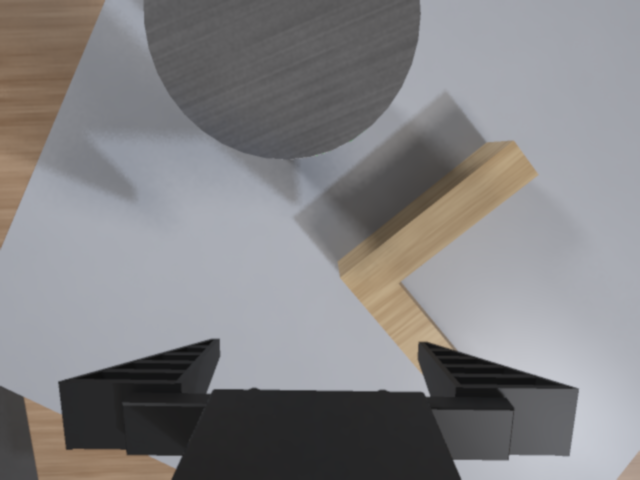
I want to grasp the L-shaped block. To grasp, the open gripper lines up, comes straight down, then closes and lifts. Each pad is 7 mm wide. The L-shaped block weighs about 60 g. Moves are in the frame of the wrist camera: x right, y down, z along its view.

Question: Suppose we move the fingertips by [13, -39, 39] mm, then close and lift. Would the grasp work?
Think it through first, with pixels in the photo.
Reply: Open fingertips: [265, 243] and [425, 246]
Their height above the table: 22 mm
Way in: a finger hits the L-shaped block at [430, 242].
Answer: No.
